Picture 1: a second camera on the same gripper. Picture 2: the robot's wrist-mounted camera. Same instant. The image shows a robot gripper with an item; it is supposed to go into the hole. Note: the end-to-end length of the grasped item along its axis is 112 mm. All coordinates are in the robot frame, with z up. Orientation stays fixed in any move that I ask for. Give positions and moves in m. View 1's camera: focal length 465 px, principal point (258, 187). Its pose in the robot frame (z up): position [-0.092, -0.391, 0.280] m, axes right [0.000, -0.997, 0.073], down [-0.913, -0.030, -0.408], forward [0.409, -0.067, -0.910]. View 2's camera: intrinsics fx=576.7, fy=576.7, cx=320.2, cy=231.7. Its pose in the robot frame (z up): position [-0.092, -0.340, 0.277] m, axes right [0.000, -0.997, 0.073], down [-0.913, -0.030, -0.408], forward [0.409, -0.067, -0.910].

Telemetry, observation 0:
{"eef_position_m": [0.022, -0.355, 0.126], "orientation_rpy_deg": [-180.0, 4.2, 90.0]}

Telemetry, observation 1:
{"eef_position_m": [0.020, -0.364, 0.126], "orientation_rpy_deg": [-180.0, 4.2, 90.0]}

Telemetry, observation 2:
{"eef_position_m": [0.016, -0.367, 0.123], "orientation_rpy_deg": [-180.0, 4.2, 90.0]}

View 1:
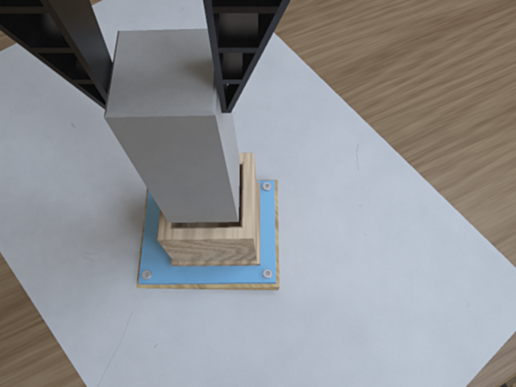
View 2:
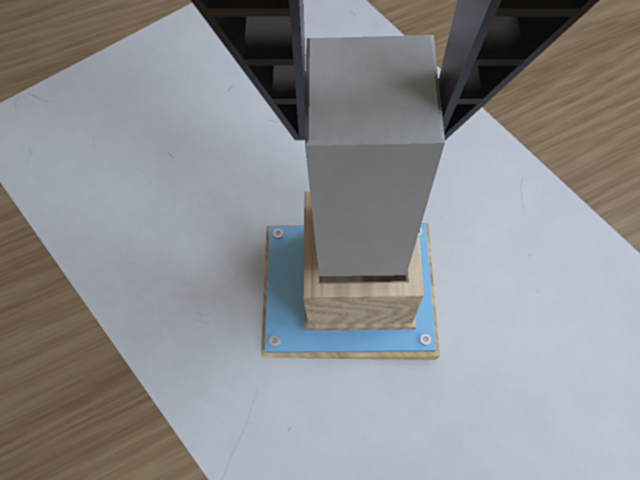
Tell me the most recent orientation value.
[-180.0, 4.2, 90.0]
